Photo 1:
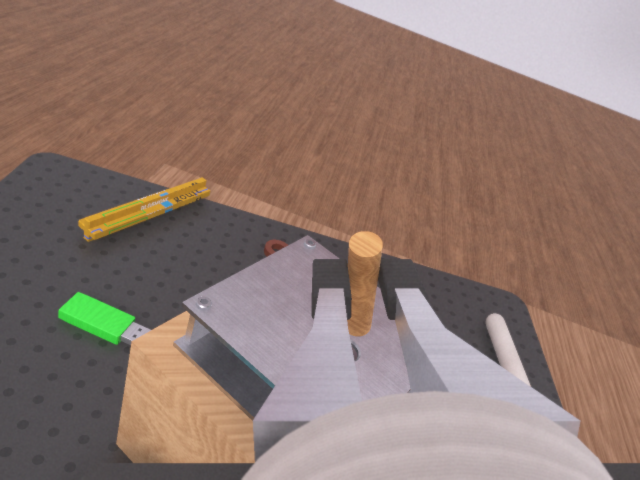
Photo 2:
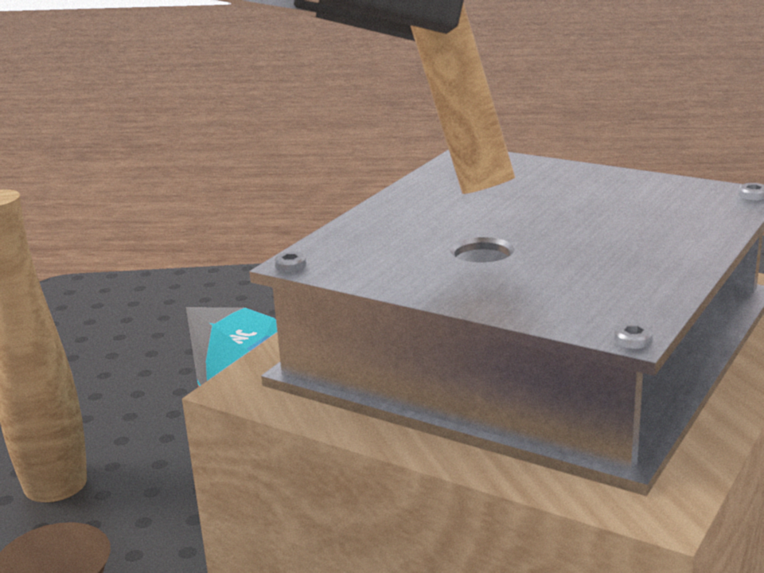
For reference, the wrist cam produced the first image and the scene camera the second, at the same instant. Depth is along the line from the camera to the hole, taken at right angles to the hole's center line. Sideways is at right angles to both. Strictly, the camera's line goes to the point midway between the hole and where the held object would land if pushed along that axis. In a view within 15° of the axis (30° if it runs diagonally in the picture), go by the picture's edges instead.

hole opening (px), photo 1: (346,349)
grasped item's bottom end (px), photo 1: (357,324)
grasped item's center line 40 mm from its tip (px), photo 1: (364,257)
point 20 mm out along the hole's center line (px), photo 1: (364,313)
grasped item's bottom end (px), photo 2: (488,185)
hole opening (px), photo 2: (482,249)
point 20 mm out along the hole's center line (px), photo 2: (481,148)
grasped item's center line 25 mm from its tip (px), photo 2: (448,53)
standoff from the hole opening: 13 mm
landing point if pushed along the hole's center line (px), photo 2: (489,249)
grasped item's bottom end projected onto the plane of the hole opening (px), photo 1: (346,346)
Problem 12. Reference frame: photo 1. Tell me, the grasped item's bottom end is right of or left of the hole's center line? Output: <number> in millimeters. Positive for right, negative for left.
0
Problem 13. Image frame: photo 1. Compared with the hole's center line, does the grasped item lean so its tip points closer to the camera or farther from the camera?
farther
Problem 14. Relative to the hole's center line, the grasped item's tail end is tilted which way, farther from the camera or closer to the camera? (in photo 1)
closer
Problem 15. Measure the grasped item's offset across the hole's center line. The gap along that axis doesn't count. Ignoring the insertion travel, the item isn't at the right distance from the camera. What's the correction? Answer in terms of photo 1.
Bring it closer to the camera.
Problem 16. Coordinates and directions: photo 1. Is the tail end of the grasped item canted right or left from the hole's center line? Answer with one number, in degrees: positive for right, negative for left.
-11
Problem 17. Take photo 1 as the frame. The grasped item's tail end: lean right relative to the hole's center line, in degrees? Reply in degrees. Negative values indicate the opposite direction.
-11
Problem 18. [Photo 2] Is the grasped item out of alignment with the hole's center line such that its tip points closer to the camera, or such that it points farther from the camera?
closer
